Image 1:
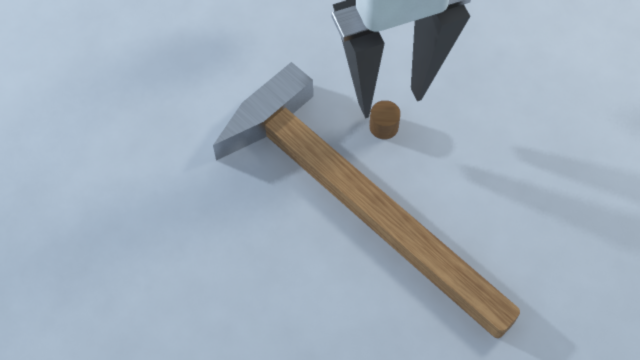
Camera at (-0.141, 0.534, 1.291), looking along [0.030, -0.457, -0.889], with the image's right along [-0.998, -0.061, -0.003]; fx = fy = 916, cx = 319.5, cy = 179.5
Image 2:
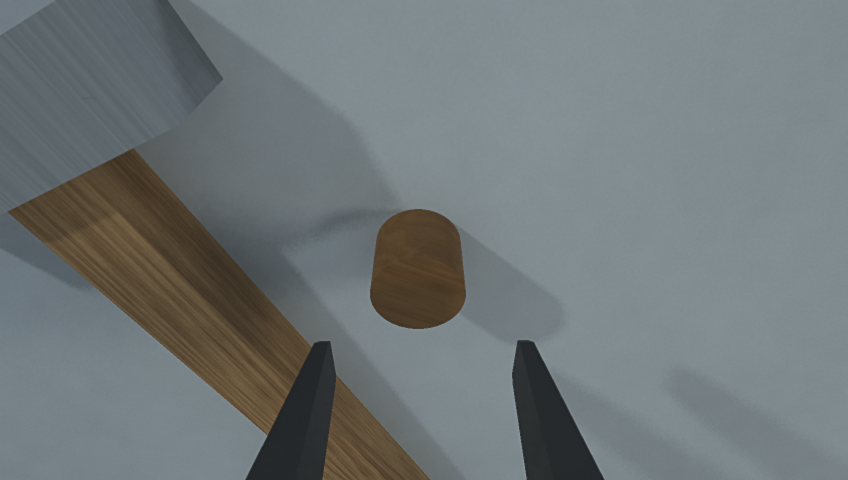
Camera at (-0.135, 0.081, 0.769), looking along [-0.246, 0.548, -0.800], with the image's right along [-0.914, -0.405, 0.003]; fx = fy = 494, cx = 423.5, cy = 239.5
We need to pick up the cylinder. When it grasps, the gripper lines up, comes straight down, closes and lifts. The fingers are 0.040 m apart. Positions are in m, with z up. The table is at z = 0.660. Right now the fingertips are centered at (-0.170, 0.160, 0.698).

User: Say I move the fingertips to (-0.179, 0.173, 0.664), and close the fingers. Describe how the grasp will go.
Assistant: A finger catches its edge, and pushes it aside.

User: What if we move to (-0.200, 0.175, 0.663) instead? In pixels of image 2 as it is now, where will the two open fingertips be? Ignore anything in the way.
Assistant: (427, 322) and (556, 322)

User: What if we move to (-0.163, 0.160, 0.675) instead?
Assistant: (321, 280) and (478, 279)

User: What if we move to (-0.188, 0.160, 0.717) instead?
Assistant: (406, 456) and (607, 455)

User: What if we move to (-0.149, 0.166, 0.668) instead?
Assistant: (266, 261) and (416, 260)

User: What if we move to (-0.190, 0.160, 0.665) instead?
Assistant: (417, 284) and (558, 284)
